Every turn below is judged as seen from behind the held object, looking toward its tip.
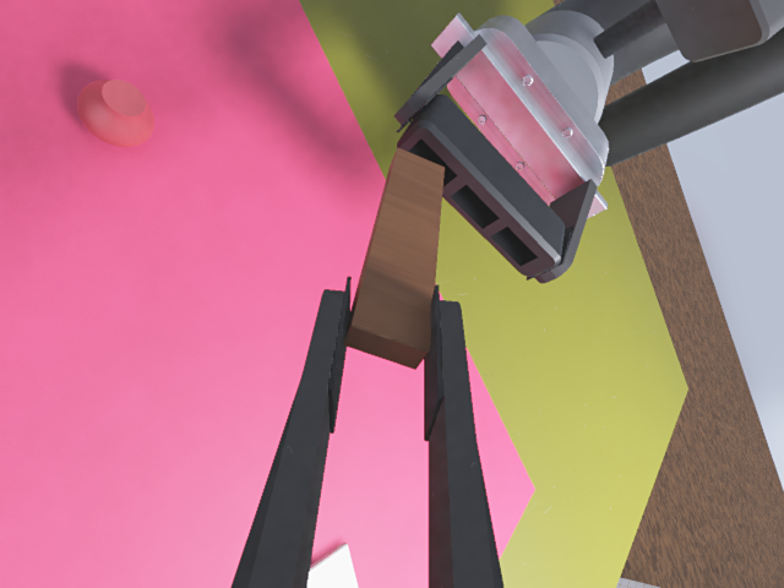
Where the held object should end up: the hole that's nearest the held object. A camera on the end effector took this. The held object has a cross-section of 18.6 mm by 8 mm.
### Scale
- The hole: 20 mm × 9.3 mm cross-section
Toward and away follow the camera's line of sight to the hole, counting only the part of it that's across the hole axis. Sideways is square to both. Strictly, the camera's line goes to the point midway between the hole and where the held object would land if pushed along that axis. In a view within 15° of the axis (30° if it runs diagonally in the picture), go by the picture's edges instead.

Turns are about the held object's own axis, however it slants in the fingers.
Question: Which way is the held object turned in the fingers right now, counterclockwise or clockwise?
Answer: Clockwise
